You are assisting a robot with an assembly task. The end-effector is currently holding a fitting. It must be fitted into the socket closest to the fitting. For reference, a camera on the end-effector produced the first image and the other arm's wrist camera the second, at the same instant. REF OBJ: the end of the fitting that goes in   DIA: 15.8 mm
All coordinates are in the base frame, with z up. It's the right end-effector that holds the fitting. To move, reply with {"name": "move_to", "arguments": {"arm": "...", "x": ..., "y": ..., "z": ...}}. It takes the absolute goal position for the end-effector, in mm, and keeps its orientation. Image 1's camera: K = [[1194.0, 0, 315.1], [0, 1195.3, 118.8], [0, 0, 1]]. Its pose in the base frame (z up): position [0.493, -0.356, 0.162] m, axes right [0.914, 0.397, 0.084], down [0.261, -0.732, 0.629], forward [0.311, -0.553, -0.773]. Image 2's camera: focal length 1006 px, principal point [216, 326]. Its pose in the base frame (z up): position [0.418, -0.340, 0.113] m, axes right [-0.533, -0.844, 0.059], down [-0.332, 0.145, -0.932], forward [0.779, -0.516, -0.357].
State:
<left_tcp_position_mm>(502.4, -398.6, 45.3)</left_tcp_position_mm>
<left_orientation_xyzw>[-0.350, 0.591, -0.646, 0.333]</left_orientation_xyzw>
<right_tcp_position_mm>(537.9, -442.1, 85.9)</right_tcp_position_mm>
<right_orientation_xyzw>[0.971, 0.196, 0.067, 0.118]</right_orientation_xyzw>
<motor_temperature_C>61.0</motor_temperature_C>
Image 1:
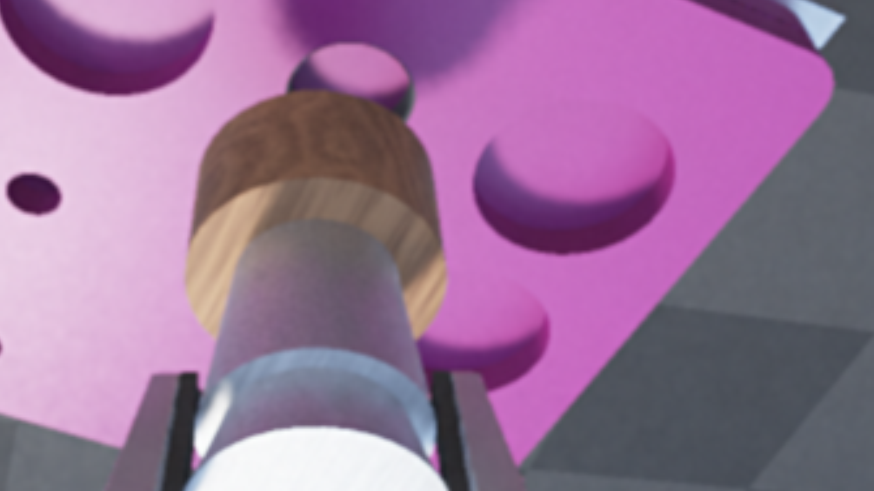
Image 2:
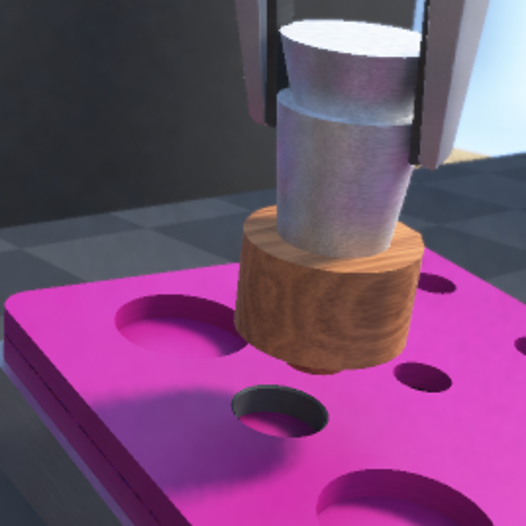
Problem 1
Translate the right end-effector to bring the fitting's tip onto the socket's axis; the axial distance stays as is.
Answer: {"name": "move_to", "arguments": {"arm": "right", "x": 541.3, "y": -439.2, "z": 86.3}}
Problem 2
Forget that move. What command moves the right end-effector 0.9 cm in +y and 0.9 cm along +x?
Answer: {"name": "move_to", "arguments": {"arm": "right", "x": 546.9, "y": -433.1, "z": 85.9}}
